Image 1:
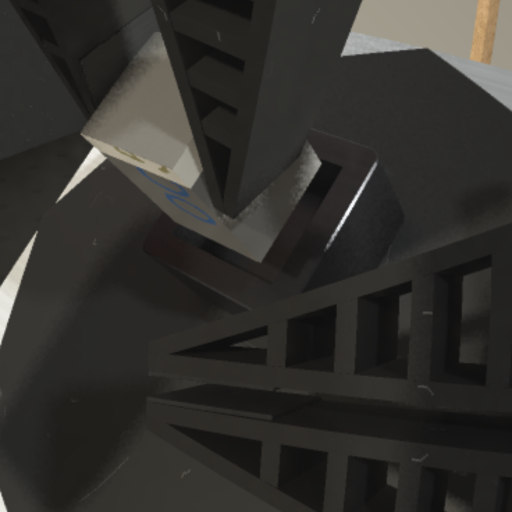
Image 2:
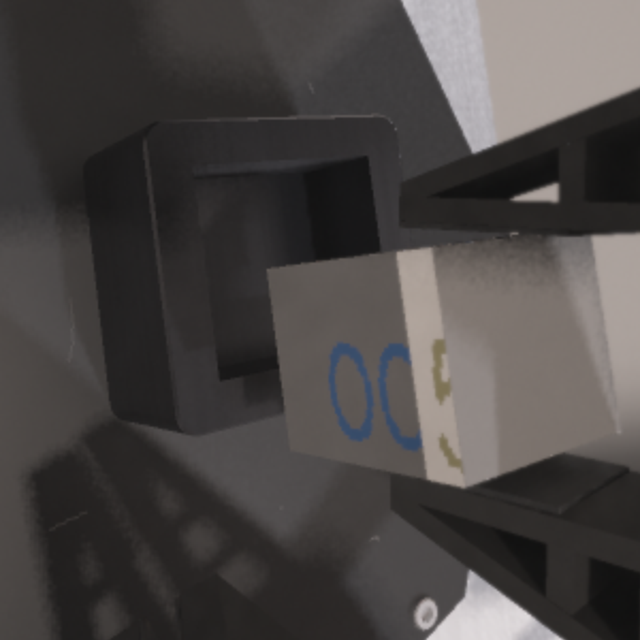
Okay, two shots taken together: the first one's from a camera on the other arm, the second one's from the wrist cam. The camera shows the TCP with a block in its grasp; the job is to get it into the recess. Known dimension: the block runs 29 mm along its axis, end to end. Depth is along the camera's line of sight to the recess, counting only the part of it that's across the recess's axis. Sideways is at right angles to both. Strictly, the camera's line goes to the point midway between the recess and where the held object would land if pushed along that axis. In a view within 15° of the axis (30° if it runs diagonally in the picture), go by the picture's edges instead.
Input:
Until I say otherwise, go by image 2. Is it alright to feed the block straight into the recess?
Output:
Not yet. Move the block 10.6 mm toward the top of the picture and 3.7 mm away from the viewer. Then slide it straight in.
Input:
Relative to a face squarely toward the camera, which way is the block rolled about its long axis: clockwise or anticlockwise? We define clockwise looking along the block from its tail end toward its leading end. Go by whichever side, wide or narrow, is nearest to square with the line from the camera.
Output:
anticlockwise
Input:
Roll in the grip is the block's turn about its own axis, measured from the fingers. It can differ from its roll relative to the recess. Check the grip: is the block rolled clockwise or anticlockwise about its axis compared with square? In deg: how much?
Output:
anticlockwise, 6.0°
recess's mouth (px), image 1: [254, 201]
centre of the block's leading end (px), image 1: [246, 193]
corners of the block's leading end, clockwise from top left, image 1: [233, 133], [321, 163], [260, 263], [175, 222]
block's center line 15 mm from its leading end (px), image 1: [206, 146]
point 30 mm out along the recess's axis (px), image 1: [182, 115]
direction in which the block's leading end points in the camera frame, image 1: [0.52, 0.40, 0.75]
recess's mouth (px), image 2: [299, 259]
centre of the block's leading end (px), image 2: [352, 343]
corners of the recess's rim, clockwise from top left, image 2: [192, 165], [368, 155], [393, 343], [219, 381]
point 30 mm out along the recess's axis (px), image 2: [440, 240]
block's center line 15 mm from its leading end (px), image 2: [434, 344]
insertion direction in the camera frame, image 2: [-0.58, 0.13, 0.80]
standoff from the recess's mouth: 17.3 mm
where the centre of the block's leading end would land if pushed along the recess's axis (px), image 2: [279, 342]
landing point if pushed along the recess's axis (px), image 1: [282, 238]
